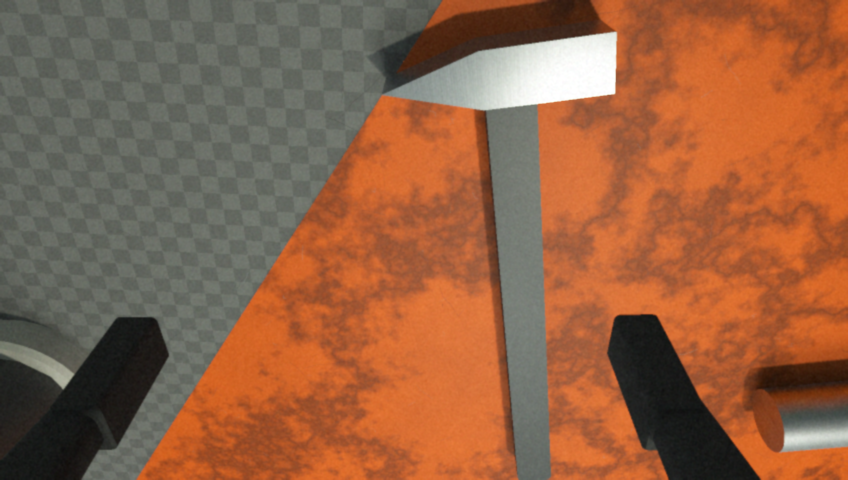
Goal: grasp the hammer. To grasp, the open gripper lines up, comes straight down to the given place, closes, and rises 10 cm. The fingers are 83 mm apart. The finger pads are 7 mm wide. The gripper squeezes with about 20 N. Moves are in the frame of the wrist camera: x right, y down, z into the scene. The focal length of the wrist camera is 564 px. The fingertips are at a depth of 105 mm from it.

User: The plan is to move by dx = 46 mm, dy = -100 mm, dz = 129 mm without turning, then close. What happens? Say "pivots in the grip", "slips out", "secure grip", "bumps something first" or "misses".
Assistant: slips out
